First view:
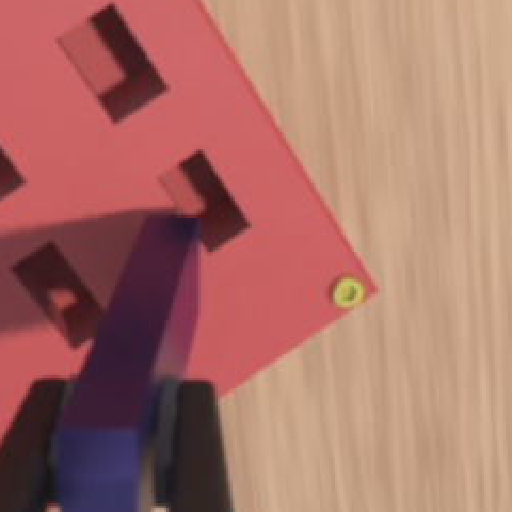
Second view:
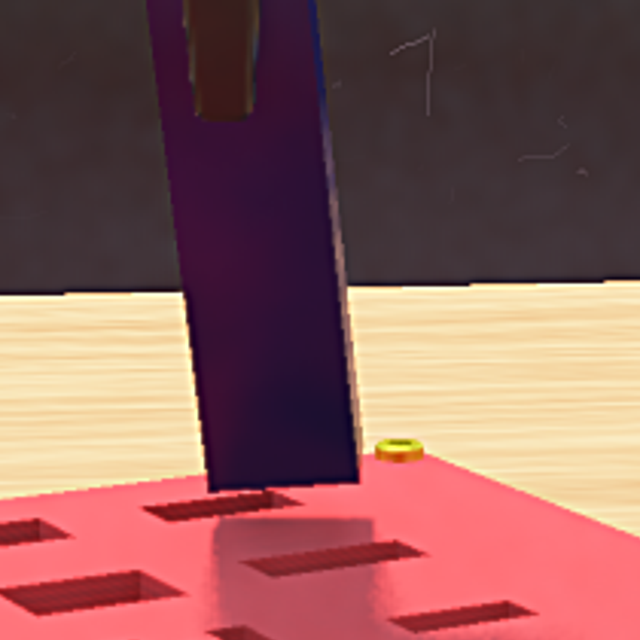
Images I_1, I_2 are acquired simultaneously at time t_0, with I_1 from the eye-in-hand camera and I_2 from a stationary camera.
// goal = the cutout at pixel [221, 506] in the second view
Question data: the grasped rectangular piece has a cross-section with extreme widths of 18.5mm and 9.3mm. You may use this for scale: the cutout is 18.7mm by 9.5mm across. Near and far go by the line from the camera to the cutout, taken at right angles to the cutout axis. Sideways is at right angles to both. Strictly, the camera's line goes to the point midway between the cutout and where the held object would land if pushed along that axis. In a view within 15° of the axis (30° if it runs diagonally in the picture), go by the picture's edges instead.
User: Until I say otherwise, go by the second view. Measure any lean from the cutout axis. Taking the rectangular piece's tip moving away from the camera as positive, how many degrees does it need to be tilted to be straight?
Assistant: -18°

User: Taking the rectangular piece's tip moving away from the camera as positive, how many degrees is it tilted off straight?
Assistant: 18°

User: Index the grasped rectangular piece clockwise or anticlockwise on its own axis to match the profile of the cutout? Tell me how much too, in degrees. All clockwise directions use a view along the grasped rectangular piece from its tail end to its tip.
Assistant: 31 deg anticlockwise

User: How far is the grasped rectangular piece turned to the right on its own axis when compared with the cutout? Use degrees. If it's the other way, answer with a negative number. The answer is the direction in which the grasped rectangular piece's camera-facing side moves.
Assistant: -31

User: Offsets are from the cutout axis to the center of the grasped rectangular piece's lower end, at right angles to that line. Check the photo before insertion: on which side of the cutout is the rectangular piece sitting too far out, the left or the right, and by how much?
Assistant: The right, 7.9 mm

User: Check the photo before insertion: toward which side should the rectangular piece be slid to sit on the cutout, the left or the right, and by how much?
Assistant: The left, 7.9 mm

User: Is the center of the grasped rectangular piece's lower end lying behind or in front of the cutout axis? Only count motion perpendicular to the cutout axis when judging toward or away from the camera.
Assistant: In front

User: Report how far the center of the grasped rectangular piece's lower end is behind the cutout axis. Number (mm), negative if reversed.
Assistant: -8.0

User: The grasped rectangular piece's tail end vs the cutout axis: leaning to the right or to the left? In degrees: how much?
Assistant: 6 deg left

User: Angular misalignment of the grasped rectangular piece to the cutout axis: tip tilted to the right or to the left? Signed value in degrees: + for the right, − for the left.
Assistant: +6
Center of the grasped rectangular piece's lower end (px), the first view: (173, 264)
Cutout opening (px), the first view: (205, 202)
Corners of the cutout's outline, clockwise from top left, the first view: (156, 177), (201, 148), (251, 226), (208, 254)
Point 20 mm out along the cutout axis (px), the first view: (233, 245)
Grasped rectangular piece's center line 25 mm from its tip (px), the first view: (155, 320)
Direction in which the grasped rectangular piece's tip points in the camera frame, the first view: [0.06, -0.24, 0.97]
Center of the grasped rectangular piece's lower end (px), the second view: (286, 468)
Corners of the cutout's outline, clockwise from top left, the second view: (136, 507), (272, 490), (306, 505), (169, 523)
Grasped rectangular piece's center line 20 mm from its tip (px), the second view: (269, 324)
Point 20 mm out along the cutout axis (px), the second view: (220, 346)
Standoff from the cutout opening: 6.4 mm
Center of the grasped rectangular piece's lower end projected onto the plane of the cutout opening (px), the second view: (286, 520)
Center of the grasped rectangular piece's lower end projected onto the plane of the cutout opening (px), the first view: (165, 249)
